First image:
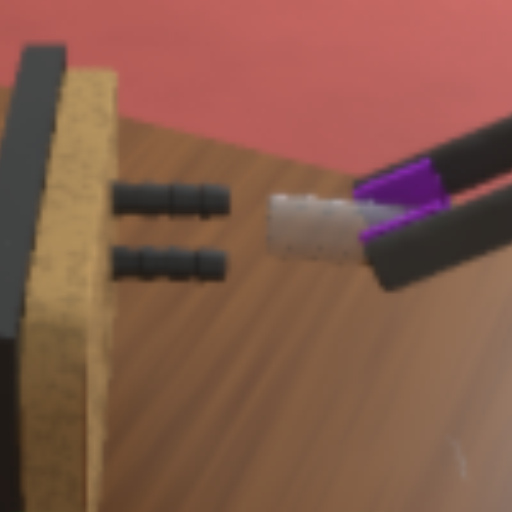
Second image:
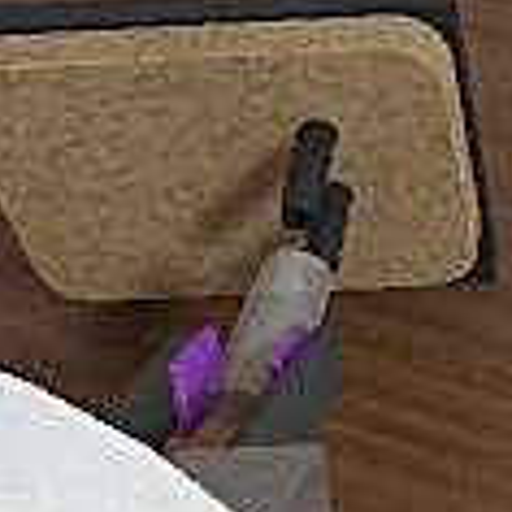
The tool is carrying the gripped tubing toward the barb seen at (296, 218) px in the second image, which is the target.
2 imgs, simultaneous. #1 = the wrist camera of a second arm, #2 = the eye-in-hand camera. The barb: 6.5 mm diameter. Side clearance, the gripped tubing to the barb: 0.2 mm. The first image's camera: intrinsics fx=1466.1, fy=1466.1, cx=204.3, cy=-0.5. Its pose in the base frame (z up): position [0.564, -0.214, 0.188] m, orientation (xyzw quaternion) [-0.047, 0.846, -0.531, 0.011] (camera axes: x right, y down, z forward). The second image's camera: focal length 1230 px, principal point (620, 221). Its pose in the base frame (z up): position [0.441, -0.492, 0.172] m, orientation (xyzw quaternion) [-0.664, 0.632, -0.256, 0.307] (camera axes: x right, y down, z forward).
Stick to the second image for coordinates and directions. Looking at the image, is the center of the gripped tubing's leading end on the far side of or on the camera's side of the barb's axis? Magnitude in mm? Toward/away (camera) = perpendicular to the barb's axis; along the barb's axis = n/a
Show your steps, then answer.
The second image: leading end at (299, 272), barb at (296, 218)
The first image: leading end at (267, 225), barb at (229, 201)
Let g be the gap along the axis, d the offset away from the second image's camera, and s the offset to the right in the second image
s ≈ 2.2 mm
In the second image it looks 8.0 mm out along the axis: 0.7 g + 0.72 d - 0.01 s = 8.0
In the first image it looks 6.8 mm out along the axis: 1.0 g - 0.01 d - 0.04 s = 6.8
Solving: g = 6.9 mm, d = 4.4 mm
=> far side, 4.4 mm
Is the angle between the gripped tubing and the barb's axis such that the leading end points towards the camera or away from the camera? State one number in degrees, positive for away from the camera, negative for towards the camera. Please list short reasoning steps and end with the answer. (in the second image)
Leading end at (299, 272)
20 mm back along its center line: (258, 374)
If it were straight, that would be at (274, 374)
The difference has a component of 3.8 px away from the camera
At about 4.53 px/mm, that's 3.8 / 4.53 = 0.8 mm
Its tail end leans asin(0.8 / 20) = 2° that way, so its leading end points towards the camera
=> -2
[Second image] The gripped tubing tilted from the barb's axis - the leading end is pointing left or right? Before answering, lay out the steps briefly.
Leading end at (299, 272)
20 mm back along its center line: (258, 374)
If it were straight, that would be at (274, 374)
The difference has a component of 16.4 px left
At about 7.36 px/mm, that's 16.4 / 7.36 = 2.2 mm
Its tail end leans asin(2.2 / 20) = 6° that way, so its leading end points right
=> right
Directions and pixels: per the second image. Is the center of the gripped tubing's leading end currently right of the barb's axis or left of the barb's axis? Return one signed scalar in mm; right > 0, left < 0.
2.2
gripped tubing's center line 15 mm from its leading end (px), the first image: (353, 233)
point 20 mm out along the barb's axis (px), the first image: (344, 204)
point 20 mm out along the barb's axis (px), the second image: (272, 313)
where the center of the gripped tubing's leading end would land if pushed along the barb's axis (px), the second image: (306, 241)
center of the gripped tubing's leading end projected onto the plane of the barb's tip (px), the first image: (228, 224)
